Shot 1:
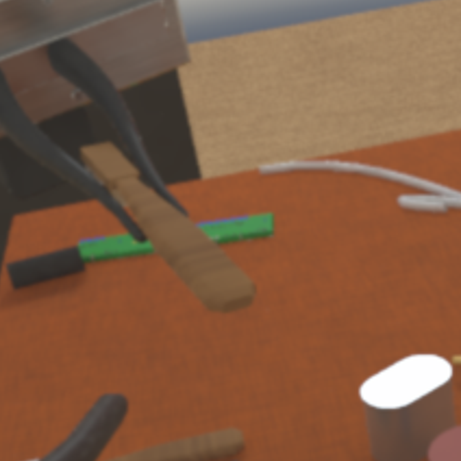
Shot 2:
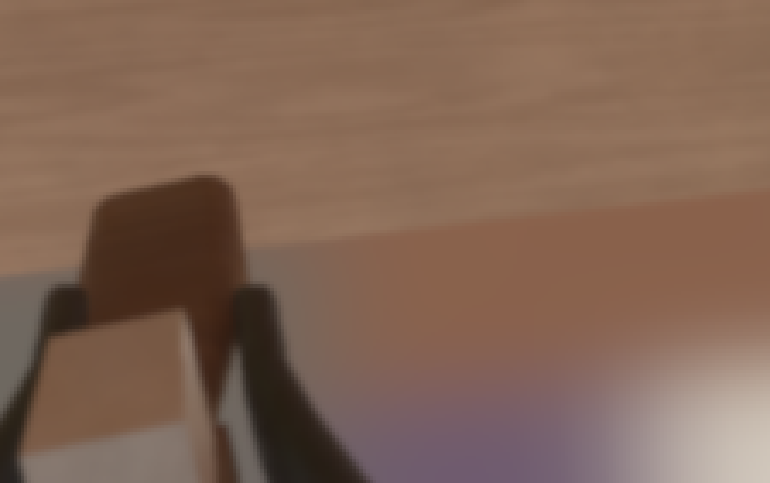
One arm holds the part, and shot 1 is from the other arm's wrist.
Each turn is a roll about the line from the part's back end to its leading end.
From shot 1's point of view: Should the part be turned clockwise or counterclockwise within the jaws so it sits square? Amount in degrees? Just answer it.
13° counterclockwise
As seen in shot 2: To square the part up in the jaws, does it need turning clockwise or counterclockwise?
clockwise
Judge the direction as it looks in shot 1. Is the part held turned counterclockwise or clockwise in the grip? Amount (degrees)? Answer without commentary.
13° clockwise
